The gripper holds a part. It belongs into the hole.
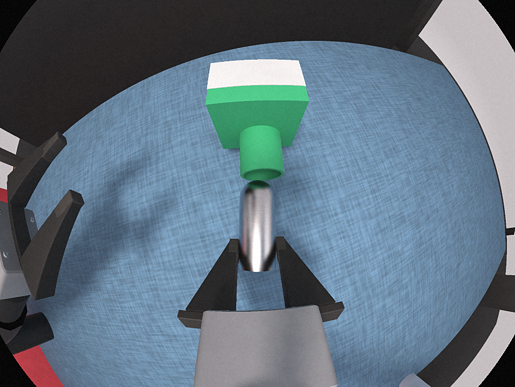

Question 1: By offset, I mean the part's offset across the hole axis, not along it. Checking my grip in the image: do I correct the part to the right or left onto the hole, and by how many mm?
Right, 4.4 mm

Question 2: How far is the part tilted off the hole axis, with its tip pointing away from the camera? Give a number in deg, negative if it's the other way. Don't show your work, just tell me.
1

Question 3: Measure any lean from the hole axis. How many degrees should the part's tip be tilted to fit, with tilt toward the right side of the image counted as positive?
-3°

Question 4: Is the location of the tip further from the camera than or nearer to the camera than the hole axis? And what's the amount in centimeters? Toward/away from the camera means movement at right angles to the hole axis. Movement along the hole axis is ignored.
Hard to tell from this view: somewhere between 0.50 cm nearer and 0.90 cm further. A closer look or another angle would help.
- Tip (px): (257, 181)
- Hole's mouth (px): (262, 175)
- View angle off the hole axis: 74 degrees
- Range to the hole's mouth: 16.2 cm
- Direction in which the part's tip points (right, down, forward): [0.01, -0.98, 0.20]
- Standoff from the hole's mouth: 0.47 cm
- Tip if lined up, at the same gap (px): (262, 180)
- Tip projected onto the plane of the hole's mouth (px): (257, 176)
